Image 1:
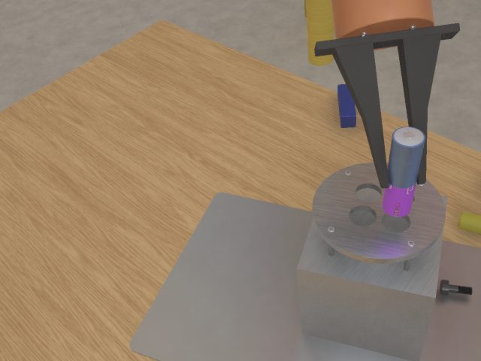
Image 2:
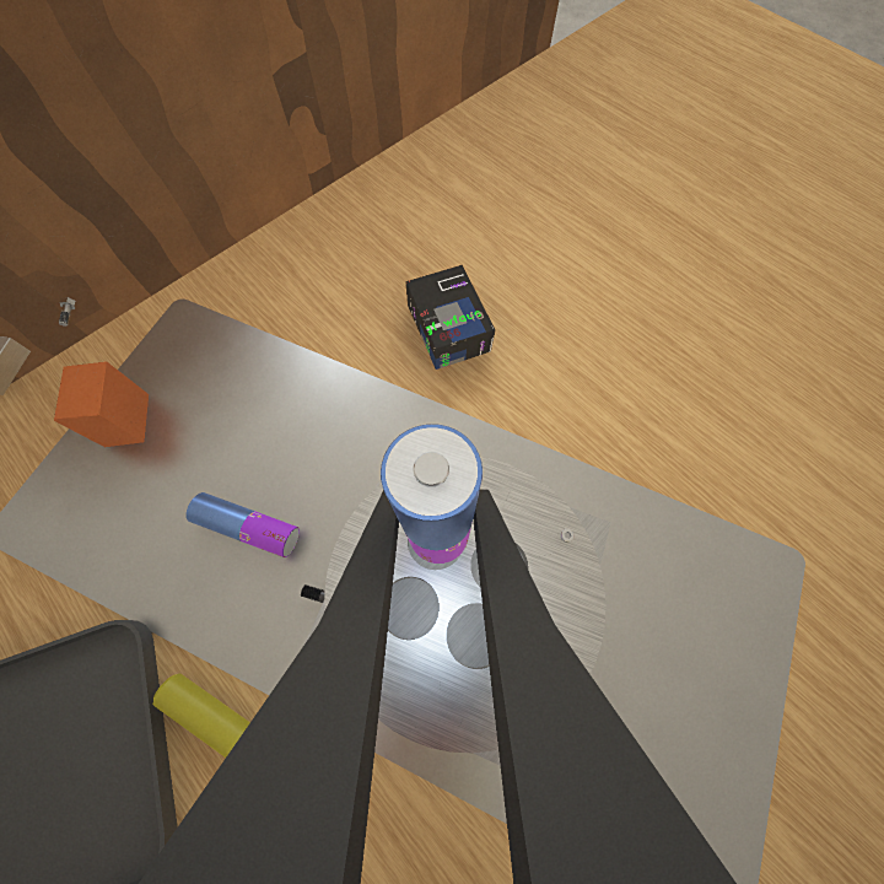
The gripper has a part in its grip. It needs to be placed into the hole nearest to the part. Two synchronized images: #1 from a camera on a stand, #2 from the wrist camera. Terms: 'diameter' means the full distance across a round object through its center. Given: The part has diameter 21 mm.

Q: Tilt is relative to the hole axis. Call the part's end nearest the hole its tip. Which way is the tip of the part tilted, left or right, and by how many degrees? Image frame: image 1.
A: Left, 2 degrees
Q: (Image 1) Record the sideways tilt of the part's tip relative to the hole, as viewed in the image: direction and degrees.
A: Left, 2°
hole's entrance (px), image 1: (396, 221)
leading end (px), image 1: (396, 206)
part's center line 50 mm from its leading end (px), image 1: (404, 158)
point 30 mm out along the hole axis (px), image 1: (399, 195)
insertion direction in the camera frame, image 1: [0.13, 0.69, 0.71]
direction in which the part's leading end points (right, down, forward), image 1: [0.10, 0.69, 0.71]
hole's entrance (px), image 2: (435, 540)
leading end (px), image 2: (438, 532)
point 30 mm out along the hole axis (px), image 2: (435, 525)
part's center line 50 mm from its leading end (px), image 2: (434, 495)
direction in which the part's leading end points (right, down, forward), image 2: [0.02, 0.37, 0.93]
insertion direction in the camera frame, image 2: [-0.01, 0.37, 0.93]
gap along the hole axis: 17.0 mm
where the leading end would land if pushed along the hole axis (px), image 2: (438, 540)
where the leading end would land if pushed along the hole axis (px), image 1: (394, 221)
